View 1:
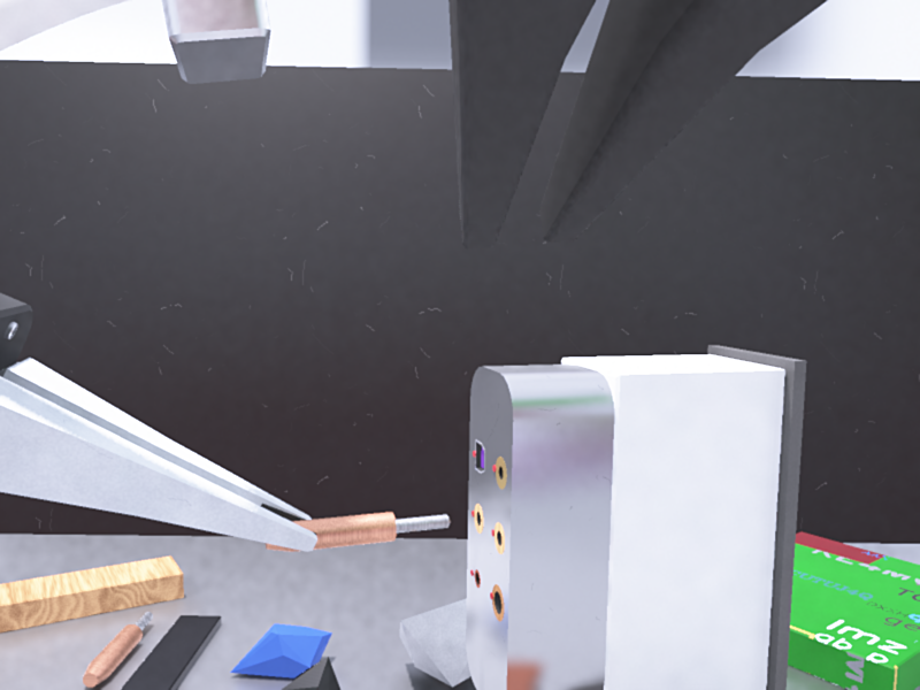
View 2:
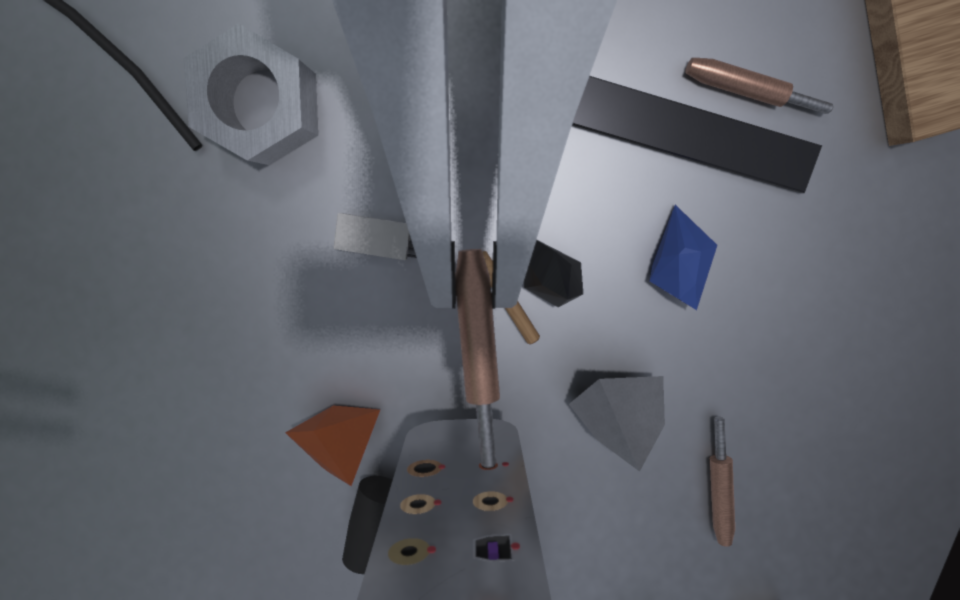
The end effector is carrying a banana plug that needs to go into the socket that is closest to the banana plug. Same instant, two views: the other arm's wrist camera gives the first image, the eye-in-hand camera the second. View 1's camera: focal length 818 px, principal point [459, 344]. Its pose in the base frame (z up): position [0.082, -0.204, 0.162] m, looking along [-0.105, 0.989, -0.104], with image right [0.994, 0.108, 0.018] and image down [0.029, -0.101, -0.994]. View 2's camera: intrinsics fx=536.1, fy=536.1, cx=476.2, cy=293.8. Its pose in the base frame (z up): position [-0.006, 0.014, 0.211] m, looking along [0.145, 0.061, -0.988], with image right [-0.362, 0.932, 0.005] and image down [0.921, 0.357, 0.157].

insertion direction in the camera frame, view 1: [0.95, -0.01, 0.30]
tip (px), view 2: [488, 465]
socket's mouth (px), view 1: [478, 518]
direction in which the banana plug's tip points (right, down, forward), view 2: [0.09, 0.98, 0.15]
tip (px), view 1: [448, 520]
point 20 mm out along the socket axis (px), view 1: [417, 523]
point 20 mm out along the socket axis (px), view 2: [487, 428]
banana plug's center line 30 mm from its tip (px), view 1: [353, 530]
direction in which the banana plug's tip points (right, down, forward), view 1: [0.94, -0.02, 0.34]
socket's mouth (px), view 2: [490, 500]
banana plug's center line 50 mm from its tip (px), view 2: [471, 272]
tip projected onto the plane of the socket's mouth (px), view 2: [490, 501]
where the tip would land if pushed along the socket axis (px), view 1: [478, 518]
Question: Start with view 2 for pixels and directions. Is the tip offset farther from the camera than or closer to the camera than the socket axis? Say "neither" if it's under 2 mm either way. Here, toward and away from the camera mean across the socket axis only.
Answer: neither
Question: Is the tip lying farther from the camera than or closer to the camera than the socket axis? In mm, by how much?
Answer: 0 mm
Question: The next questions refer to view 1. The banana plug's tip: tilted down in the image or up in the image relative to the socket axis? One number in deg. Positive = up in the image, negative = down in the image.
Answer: 1
